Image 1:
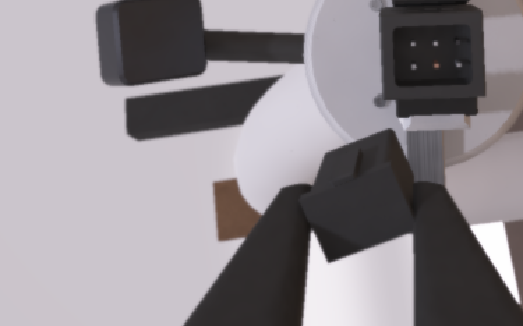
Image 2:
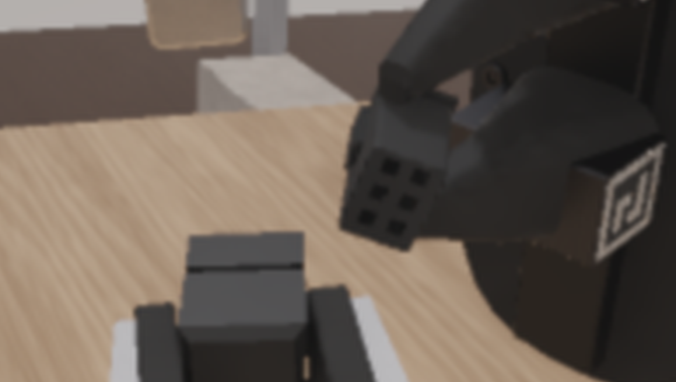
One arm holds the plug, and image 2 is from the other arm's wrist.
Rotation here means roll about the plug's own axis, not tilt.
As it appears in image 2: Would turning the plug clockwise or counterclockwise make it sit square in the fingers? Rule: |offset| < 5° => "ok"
Counterclockwise
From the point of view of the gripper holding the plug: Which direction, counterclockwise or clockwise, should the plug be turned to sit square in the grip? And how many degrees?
20° clockwise
